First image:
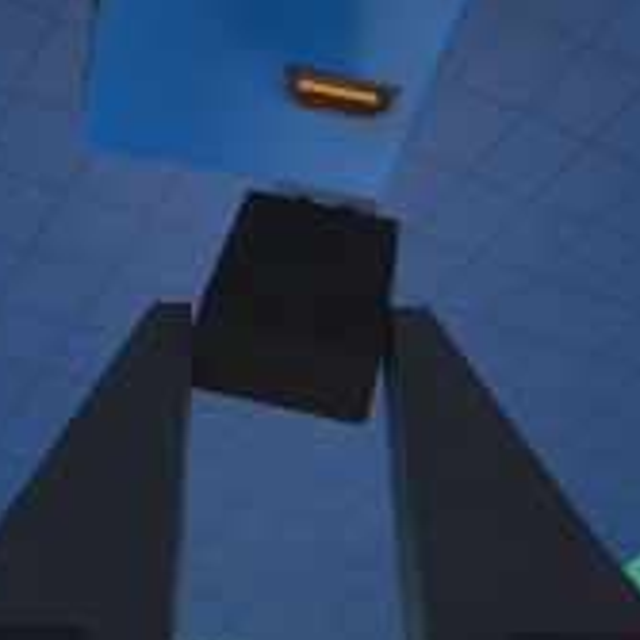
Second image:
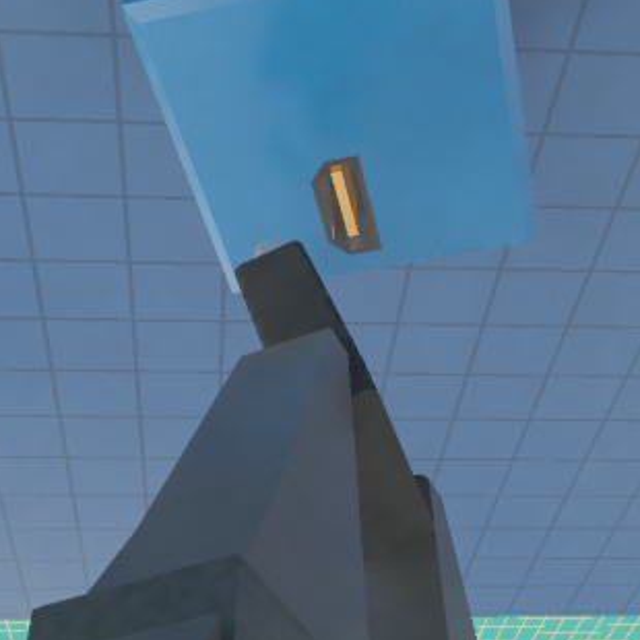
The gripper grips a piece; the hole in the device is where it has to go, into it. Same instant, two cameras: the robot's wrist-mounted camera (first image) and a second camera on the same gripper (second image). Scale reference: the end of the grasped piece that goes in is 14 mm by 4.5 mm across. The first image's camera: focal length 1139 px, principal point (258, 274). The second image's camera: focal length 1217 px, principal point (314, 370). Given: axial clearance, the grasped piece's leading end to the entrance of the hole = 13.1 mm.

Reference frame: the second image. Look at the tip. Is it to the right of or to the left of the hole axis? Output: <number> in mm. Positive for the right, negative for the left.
-8.5
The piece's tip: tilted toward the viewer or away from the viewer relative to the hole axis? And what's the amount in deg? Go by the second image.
16.7° away
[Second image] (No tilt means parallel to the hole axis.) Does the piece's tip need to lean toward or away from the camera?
It needs to lean toward the camera.
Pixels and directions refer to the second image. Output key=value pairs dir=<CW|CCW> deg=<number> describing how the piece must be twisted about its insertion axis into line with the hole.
dir=CW deg=5.8
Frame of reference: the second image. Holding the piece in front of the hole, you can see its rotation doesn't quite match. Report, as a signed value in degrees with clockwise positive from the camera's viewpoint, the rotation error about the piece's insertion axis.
-5.8 degrees
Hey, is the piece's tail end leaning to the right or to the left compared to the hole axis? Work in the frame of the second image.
right
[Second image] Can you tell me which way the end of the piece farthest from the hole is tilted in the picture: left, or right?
Right
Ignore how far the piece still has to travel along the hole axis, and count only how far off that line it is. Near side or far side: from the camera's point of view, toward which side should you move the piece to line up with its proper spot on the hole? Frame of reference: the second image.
Near side
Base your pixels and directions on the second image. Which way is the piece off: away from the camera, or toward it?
away
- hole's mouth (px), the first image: (339, 95)
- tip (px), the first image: (325, 204)
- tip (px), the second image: (280, 287)
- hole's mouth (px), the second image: (345, 208)
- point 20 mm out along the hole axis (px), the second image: (349, 313)
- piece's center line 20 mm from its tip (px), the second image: (315, 363)
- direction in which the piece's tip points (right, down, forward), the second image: [-0.22, -0.49, 0.84]
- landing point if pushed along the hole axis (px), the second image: (281, 220)
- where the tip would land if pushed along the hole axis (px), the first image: (322, 142)
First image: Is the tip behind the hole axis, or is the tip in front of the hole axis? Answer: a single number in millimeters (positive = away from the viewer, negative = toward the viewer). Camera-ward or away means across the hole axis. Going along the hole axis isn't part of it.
+8.2
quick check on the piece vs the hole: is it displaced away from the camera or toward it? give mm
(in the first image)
away from the camera, 8.2 mm
